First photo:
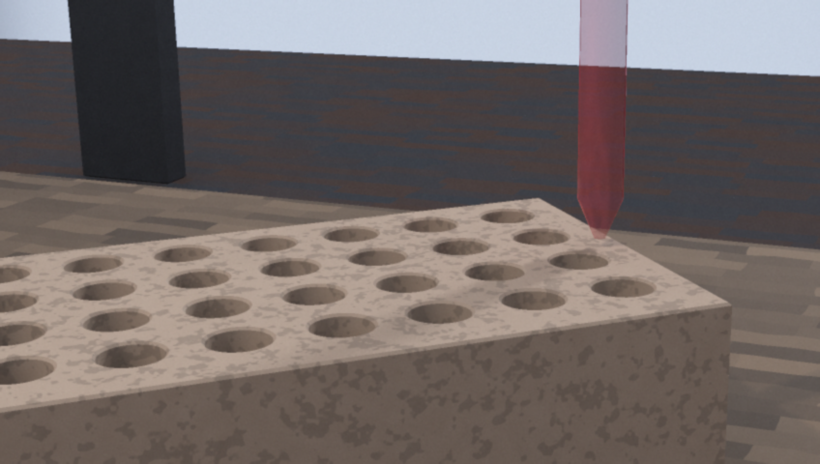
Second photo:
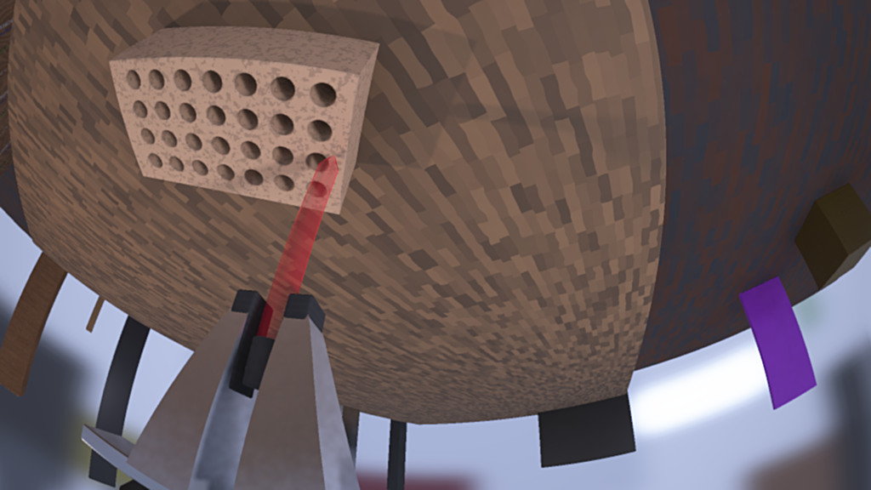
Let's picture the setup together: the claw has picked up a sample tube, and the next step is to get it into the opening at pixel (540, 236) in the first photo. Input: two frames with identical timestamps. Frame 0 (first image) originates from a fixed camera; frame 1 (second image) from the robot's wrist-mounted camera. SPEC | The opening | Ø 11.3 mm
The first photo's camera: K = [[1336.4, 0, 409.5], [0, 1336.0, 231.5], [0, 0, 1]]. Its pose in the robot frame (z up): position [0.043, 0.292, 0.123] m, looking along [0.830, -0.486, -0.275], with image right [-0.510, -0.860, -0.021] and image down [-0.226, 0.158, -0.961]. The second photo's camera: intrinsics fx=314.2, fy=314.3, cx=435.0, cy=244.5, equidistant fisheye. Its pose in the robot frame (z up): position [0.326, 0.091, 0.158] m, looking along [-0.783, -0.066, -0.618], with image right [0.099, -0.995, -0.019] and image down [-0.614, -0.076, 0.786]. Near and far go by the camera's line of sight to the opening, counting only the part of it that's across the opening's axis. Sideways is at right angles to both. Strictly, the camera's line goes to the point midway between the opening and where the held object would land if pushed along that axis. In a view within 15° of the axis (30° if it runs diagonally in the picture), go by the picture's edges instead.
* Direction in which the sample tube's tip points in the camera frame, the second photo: [0.02, -0.79, 0.62]
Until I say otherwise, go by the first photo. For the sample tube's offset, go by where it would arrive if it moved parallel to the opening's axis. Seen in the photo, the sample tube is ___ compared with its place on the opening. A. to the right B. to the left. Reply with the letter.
A
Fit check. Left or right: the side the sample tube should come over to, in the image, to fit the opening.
Left
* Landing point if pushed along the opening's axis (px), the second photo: [334, 154]
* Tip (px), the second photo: [333, 157]
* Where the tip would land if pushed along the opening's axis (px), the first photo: [599, 246]
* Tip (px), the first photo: [599, 237]
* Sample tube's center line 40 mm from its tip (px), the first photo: [603, 35]
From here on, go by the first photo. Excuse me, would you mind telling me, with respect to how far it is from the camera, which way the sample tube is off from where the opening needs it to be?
Too near the camera
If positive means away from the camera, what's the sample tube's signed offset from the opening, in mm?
-6.4 mm
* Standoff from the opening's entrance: 1.8 mm
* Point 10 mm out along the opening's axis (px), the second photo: [312, 144]
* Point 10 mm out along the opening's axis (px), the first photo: [540, 189]
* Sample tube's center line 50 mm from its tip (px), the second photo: [298, 246]
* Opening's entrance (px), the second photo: [319, 131]
